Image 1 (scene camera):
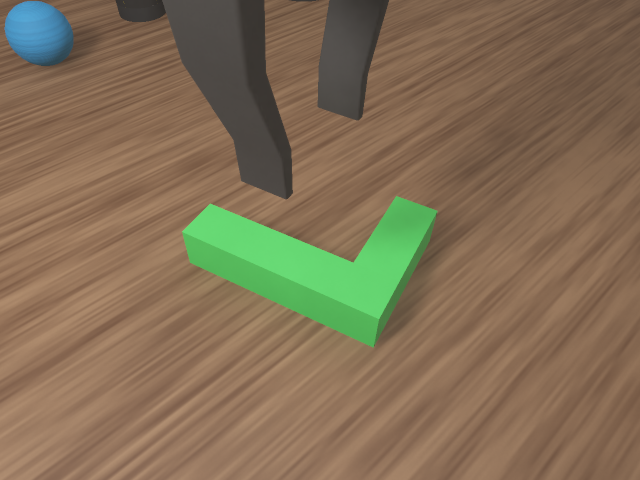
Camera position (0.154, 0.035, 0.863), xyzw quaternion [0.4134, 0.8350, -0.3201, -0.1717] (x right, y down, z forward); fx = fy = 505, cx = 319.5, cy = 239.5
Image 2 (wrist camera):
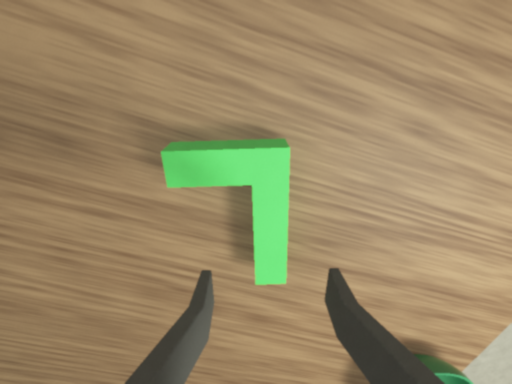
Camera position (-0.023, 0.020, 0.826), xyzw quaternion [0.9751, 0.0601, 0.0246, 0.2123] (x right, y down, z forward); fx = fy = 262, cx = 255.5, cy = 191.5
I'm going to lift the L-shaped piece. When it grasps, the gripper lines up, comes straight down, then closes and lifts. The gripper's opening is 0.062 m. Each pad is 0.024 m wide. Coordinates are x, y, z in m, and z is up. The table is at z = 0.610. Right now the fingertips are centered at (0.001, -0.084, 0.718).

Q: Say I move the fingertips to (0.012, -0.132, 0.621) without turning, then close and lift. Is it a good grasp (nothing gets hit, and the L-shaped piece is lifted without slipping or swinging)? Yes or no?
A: Yes

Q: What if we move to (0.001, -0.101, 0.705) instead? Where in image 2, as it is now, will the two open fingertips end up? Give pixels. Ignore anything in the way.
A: (213, 293) and (314, 291)

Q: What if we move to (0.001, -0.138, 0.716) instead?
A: (208, 349) and (305, 347)

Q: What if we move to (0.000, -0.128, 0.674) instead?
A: (215, 288) and (296, 286)

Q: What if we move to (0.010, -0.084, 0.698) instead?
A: (232, 264) and (332, 262)

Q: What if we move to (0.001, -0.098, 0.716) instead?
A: (211, 303) and (319, 301)

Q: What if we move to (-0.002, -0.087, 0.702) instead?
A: (210, 271) and (313, 269)

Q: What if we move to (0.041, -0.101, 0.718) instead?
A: (280, 314) and (386, 312)
